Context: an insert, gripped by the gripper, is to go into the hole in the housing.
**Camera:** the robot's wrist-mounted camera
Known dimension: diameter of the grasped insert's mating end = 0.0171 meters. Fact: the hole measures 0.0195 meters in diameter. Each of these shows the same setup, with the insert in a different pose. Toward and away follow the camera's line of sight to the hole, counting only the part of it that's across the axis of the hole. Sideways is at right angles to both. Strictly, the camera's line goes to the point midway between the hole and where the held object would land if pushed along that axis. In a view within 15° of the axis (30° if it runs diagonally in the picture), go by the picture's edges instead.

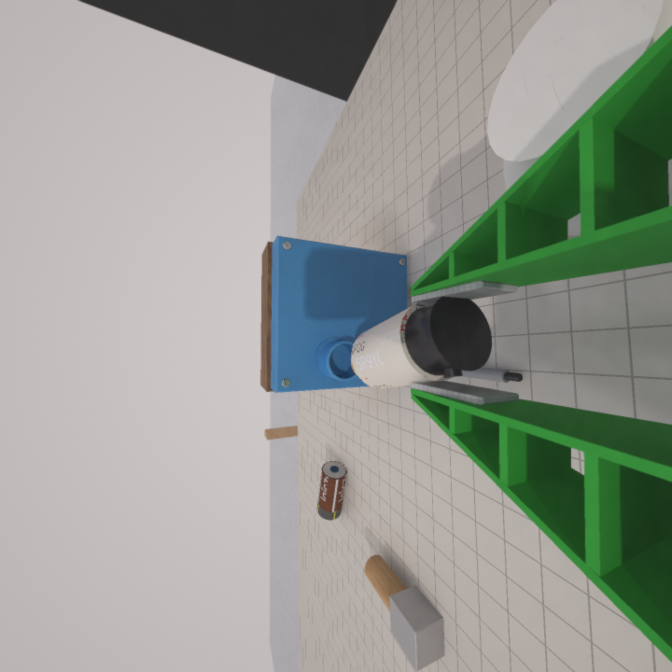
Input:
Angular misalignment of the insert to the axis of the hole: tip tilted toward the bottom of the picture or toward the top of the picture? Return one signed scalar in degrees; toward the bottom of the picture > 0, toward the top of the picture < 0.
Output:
13

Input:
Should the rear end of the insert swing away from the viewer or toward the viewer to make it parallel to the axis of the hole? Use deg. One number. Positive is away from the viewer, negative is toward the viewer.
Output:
2

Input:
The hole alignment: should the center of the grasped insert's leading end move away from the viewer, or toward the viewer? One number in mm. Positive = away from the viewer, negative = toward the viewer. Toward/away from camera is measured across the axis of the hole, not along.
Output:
-5

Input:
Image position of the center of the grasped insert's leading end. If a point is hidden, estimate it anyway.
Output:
[364, 362]

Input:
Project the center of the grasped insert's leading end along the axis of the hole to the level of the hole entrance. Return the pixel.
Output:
[354, 361]

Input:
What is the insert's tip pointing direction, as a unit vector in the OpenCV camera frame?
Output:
[-0.37, 0.24, 0.90]

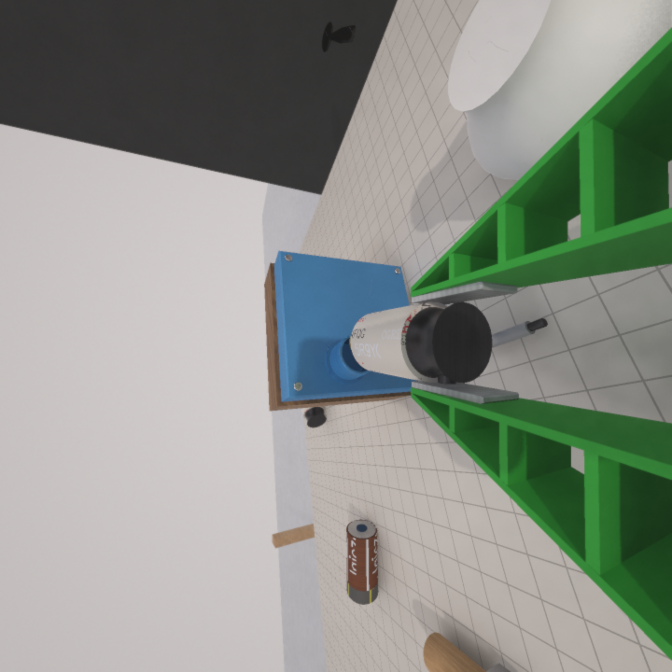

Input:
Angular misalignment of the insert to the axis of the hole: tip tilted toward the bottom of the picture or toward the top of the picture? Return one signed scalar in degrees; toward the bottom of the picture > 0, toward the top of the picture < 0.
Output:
-16

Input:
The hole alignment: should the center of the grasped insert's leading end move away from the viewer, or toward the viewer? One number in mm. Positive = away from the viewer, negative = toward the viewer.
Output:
-4

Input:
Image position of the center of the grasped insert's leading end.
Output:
[363, 341]

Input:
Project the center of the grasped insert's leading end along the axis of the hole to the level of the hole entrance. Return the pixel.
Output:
[360, 343]

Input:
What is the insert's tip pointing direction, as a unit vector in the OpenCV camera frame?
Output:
[-0.39, 0.02, 0.92]

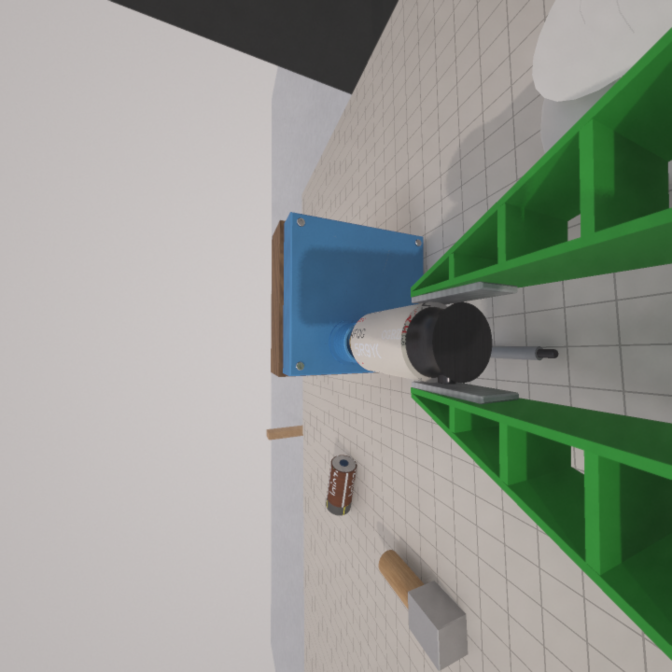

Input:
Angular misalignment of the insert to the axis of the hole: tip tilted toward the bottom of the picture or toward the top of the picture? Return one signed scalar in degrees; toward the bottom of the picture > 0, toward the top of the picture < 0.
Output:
0

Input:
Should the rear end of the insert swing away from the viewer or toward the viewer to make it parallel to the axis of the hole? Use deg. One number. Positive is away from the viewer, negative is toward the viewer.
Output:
0

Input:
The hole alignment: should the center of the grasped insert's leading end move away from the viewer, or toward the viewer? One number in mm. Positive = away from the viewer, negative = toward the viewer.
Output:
0

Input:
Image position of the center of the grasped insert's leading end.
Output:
[363, 341]

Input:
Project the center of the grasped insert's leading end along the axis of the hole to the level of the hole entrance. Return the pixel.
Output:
[363, 341]

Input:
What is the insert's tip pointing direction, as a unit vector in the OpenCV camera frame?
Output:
[-0.39, 0.02, 0.92]

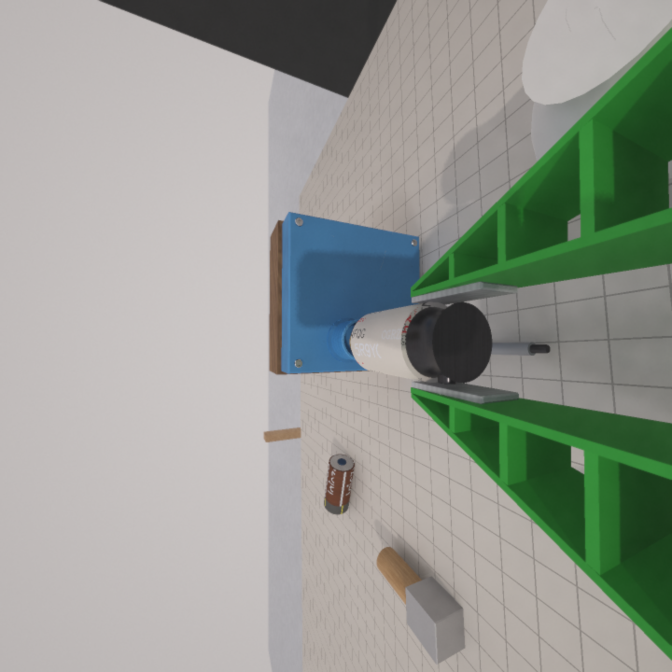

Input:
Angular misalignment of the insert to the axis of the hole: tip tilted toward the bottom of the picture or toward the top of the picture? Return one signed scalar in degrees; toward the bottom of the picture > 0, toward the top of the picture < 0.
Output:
-1

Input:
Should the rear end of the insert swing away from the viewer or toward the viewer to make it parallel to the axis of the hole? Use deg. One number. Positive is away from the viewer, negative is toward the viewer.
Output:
0

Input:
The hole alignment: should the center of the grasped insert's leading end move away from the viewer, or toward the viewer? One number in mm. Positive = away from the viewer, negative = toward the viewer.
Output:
0

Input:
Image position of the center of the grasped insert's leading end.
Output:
[363, 341]

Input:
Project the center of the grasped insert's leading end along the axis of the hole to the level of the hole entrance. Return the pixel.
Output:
[360, 342]

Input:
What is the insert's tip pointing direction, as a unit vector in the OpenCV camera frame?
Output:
[-0.39, 0.02, 0.92]

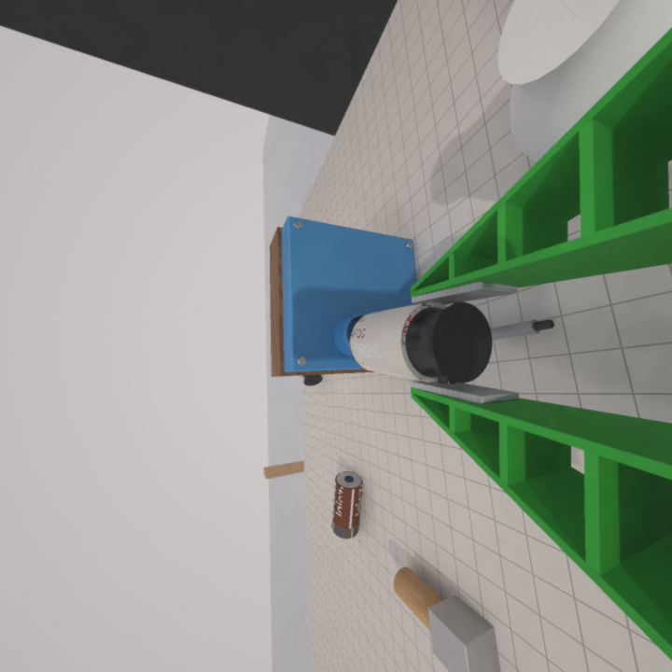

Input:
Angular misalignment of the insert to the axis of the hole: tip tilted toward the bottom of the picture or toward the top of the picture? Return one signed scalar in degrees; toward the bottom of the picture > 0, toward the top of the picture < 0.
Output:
-7

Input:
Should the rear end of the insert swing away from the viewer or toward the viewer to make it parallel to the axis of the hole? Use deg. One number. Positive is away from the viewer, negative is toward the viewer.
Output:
3

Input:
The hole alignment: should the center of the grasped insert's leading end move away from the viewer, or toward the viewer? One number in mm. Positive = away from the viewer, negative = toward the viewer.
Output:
2

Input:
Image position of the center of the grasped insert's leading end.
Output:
[363, 341]

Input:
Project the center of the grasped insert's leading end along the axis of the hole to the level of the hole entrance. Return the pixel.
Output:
[362, 342]

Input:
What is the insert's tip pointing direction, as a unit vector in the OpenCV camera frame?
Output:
[-0.39, 0.02, 0.92]

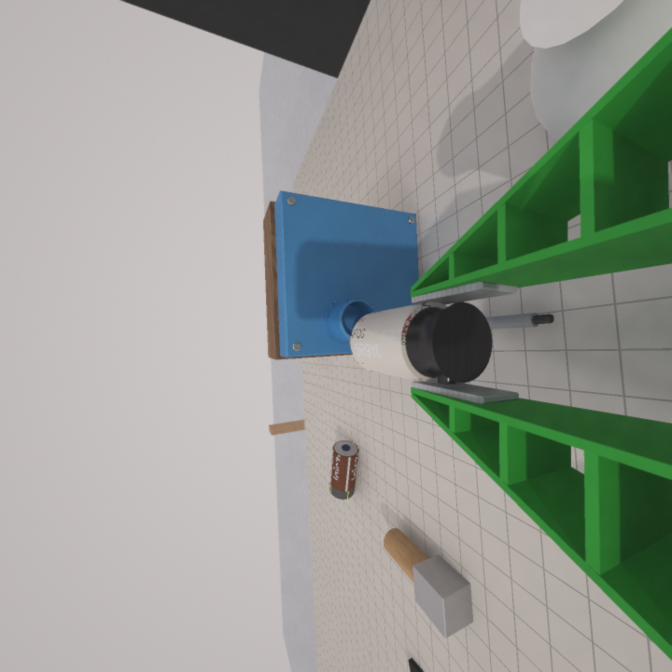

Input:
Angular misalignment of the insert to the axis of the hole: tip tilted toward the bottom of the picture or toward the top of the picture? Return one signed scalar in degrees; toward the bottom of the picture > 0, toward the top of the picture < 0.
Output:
0

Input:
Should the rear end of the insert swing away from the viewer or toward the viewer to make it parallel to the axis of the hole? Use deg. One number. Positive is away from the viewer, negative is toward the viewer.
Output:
0

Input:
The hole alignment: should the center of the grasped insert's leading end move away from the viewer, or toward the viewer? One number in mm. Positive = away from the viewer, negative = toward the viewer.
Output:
-1

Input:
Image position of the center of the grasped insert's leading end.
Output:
[363, 341]

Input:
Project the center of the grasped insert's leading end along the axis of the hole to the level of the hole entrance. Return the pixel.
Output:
[363, 341]

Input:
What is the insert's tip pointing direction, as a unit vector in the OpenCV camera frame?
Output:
[-0.39, 0.02, 0.92]

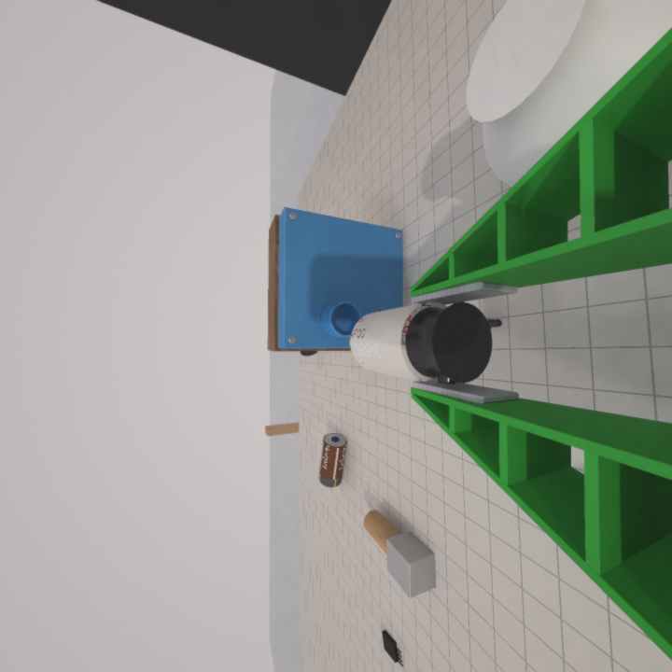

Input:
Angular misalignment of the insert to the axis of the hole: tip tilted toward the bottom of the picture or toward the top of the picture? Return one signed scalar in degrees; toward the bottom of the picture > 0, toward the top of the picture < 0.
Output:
0

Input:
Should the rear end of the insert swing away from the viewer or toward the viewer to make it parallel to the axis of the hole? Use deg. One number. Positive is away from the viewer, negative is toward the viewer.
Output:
0

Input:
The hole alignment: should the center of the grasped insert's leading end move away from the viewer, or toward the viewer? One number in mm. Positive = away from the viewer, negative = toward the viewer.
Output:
3

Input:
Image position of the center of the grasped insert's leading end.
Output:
[363, 341]

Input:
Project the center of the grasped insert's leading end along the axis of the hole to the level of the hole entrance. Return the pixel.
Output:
[343, 341]

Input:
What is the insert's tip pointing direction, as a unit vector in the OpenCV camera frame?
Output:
[-0.39, 0.02, 0.92]

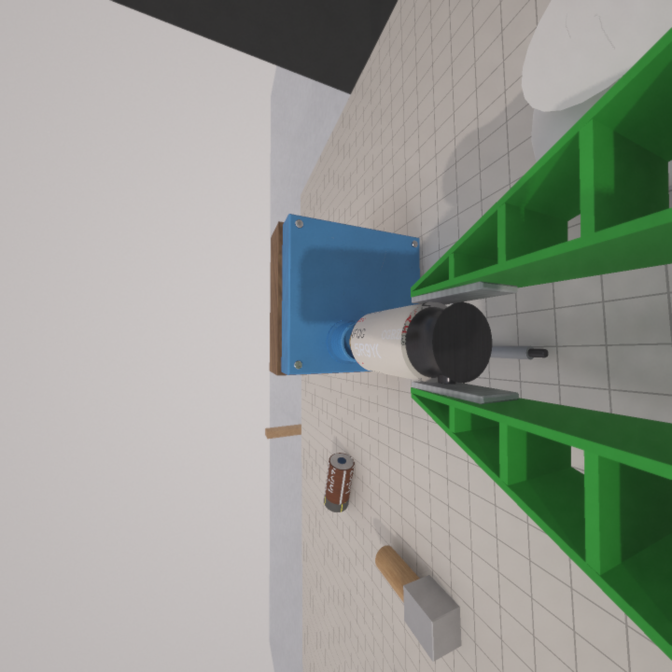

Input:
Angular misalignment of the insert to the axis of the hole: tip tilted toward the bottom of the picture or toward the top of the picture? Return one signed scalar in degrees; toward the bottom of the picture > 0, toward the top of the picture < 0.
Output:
0

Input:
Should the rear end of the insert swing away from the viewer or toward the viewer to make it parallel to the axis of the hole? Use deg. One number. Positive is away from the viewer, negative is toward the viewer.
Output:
0

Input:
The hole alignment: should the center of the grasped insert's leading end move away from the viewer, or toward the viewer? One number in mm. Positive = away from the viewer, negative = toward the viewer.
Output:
0

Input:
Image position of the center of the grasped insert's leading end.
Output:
[363, 341]

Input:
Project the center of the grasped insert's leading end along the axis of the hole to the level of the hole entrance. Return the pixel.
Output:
[360, 341]

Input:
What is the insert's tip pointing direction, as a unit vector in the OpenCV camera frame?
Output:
[-0.39, 0.02, 0.92]
